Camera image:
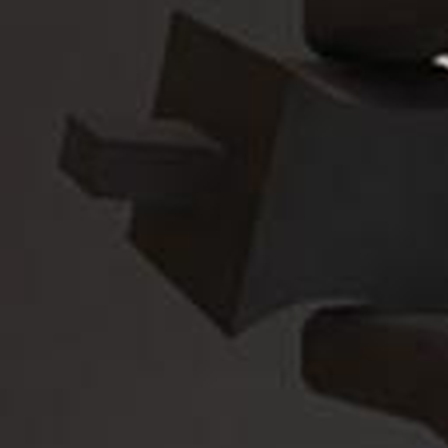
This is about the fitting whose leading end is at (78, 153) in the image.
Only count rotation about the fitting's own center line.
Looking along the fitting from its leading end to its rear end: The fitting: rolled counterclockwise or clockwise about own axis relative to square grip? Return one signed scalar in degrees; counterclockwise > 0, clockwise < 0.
-18
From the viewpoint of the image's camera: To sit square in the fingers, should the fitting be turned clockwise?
no
